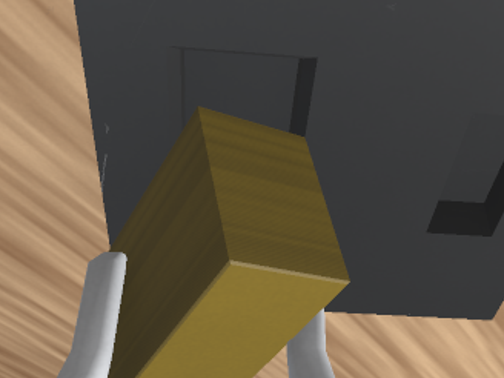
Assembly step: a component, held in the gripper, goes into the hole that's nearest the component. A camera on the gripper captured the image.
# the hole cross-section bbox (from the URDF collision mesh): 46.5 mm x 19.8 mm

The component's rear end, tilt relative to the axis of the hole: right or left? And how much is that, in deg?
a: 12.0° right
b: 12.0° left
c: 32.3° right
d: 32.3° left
a
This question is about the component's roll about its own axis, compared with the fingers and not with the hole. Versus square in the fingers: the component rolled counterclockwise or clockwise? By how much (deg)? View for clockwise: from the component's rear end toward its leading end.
31.4° clockwise
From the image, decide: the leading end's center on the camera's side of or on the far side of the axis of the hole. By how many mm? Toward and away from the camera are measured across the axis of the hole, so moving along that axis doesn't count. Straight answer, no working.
0.2 mm to the camera's side
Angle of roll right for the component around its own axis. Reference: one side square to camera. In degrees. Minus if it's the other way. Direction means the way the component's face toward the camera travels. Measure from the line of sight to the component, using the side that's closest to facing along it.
31.6
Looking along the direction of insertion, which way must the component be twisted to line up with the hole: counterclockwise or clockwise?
counterclockwise
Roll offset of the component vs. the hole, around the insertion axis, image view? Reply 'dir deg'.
cw 25.7
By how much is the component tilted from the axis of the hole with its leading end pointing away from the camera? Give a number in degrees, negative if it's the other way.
-0.5
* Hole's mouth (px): (235, 164)
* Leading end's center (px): (188, 213)
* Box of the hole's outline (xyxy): [179, 57, 303, 245]
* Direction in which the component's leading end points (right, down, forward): [-0.21, -0.79, 0.57]
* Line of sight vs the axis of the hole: 45.8°
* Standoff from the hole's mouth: 12.8 mm
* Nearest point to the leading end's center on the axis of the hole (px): (232, 217)
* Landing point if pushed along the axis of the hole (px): (194, 160)
